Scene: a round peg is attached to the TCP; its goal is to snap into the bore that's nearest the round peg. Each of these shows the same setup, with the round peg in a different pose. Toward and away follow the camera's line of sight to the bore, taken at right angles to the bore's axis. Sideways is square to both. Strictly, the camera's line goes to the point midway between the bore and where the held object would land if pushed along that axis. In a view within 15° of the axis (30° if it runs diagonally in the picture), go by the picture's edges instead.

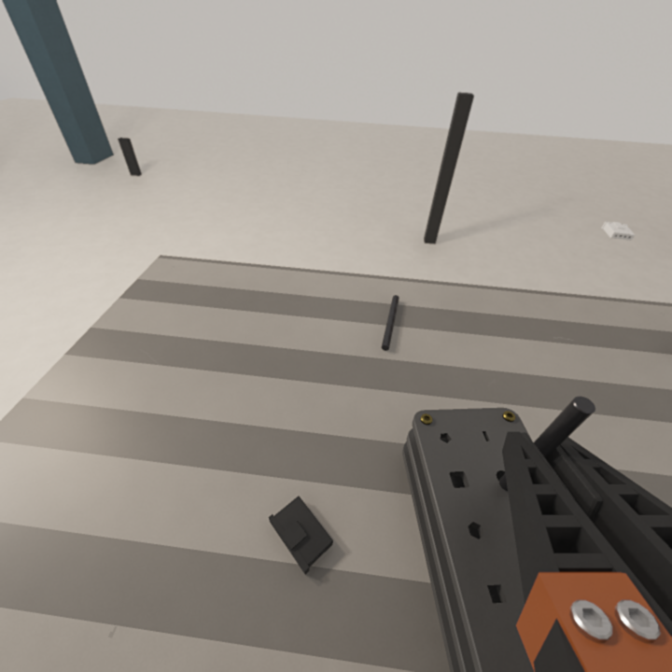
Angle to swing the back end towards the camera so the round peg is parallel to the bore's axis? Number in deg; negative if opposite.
-4

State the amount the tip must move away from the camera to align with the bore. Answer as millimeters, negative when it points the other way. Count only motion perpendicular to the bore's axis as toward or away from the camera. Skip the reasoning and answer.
2.1

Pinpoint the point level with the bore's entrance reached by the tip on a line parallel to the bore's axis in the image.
[505, 484]

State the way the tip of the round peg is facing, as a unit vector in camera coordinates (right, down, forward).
[0.00, 0.69, 0.73]

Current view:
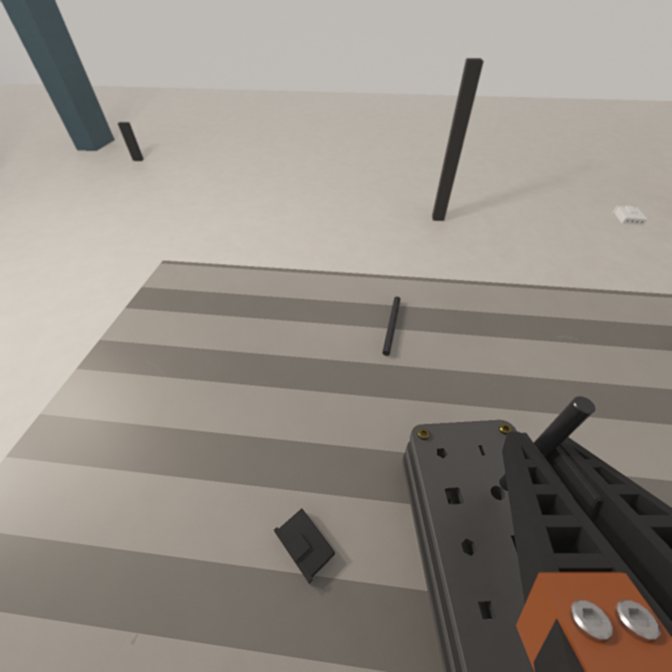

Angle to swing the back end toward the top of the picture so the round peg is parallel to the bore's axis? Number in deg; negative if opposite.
0

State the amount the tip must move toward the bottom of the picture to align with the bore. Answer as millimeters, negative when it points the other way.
0.0

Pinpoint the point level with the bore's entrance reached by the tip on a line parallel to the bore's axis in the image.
[497, 492]

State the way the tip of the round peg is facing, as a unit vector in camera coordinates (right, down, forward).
[0.00, 0.69, 0.73]

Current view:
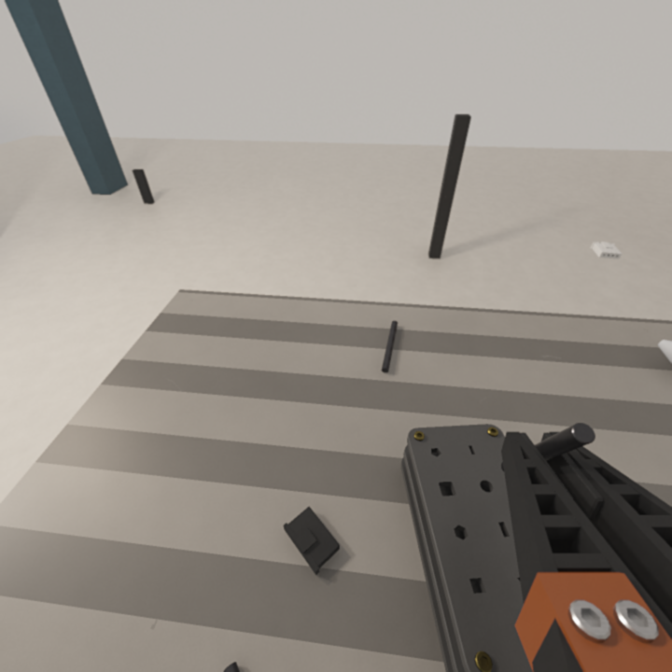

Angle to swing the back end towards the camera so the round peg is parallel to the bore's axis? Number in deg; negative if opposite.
-19

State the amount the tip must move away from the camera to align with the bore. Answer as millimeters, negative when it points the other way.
1.9

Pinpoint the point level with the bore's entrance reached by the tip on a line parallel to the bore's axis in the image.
[490, 493]

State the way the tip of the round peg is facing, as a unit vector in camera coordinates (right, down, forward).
[0.10, 0.49, 0.87]

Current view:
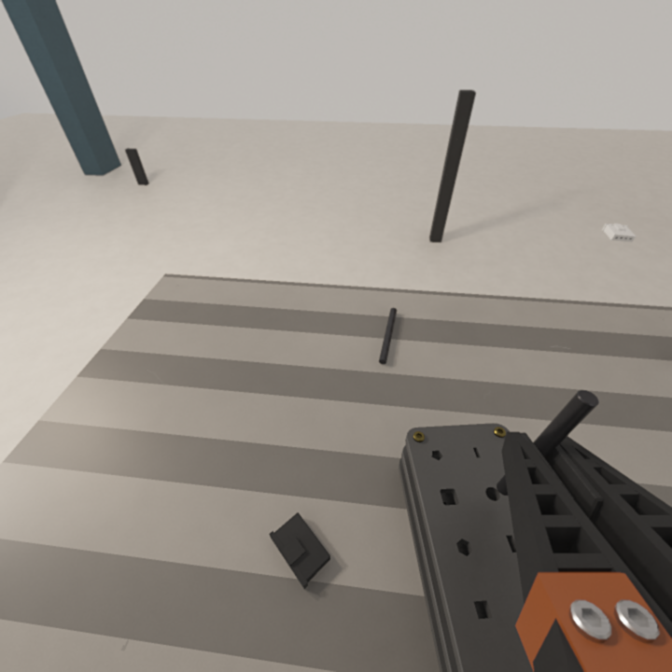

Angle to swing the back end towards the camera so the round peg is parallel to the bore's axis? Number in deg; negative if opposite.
3

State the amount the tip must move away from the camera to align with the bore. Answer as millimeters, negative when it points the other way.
1.6

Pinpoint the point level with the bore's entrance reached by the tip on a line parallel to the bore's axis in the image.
[494, 499]

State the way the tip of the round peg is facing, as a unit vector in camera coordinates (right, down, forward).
[-0.07, 0.73, 0.68]

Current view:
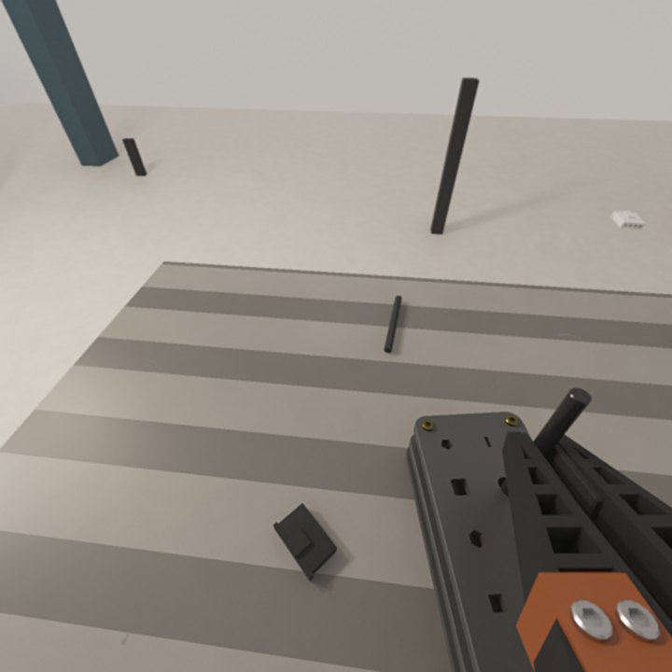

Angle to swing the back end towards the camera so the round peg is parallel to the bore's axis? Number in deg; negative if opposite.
2

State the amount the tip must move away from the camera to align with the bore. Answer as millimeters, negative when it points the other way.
2.9

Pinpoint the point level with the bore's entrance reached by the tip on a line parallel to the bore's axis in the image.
[506, 493]

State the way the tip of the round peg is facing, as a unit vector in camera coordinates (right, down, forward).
[-0.01, 0.75, 0.66]

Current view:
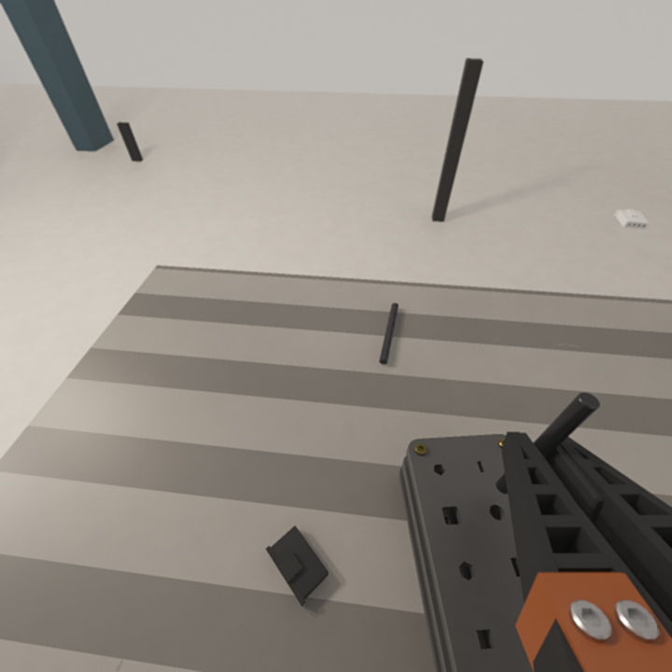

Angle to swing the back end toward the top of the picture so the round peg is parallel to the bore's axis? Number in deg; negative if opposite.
-2

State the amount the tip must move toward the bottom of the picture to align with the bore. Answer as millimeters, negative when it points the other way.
5.9

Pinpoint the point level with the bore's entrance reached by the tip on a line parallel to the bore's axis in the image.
[494, 495]

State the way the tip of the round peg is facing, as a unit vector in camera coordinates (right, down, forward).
[-0.06, 0.72, 0.70]

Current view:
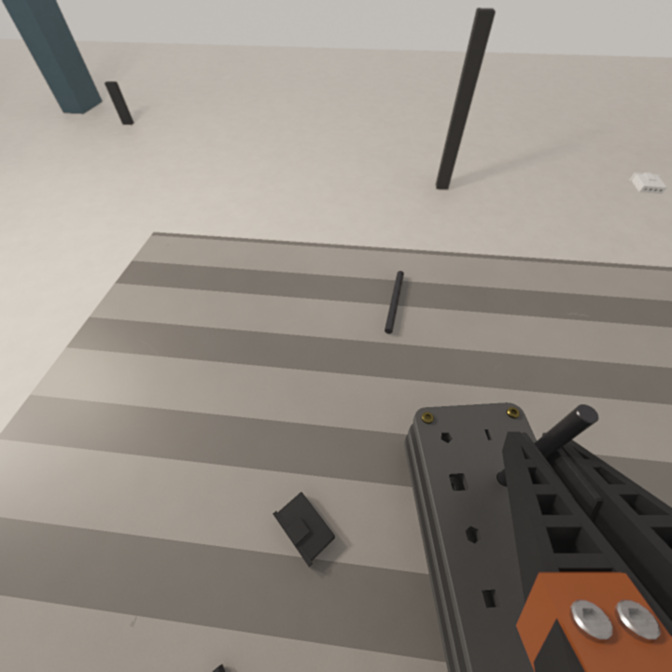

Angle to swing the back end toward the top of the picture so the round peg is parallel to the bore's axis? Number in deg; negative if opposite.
0

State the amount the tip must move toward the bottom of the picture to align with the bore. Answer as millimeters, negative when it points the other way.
-0.1

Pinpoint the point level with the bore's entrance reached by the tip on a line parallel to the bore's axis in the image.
[504, 479]

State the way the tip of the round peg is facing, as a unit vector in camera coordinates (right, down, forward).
[0.00, 0.63, 0.78]

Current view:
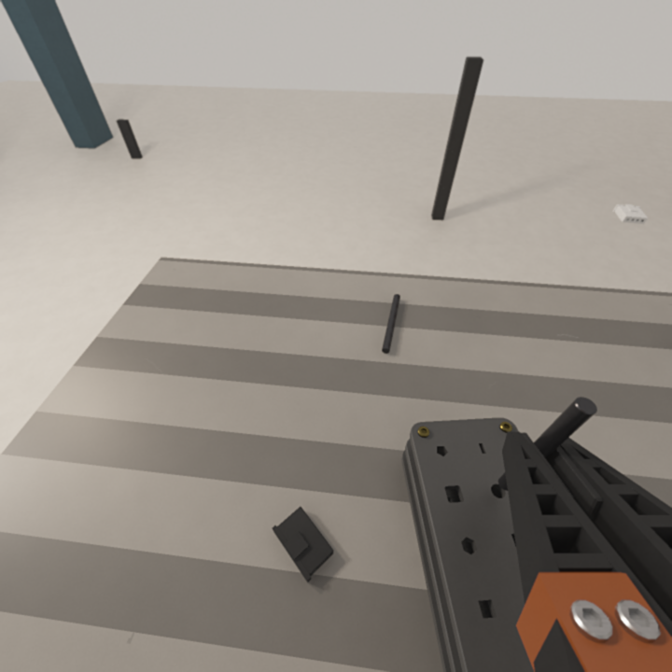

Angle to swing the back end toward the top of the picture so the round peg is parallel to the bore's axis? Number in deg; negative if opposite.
0

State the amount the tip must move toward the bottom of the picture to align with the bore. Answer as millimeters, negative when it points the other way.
0.1

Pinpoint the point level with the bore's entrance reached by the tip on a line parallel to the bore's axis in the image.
[498, 490]

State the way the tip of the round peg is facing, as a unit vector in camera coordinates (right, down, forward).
[-0.01, 0.68, 0.73]
